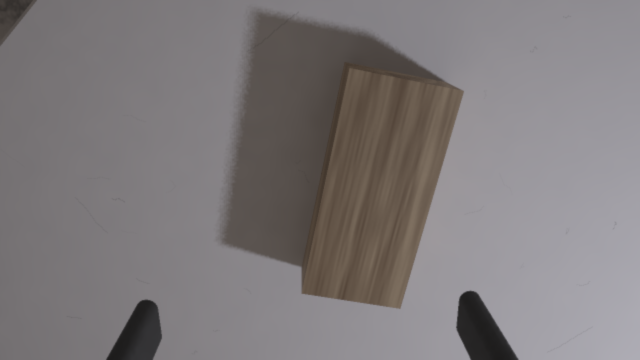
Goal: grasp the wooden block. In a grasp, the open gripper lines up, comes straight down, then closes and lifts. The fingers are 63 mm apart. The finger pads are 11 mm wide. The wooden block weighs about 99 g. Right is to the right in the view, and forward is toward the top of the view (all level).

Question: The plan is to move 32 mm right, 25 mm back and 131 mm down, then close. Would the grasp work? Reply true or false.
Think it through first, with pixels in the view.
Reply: Open fingertips: (308, 199) and (437, 196)
Their height above the table: 23 mm
Way in: clear.
The fingers overlap it by 4 mm from their tips.
Width at the pads: 54 mm
Once gripped, the pads press on it about 10° from head-on.
Weight: about 99 g
Center of mass: (373, 189), 1 mm horizontally from the middle of where it's gripped
The pads can hold that.
Answer: true
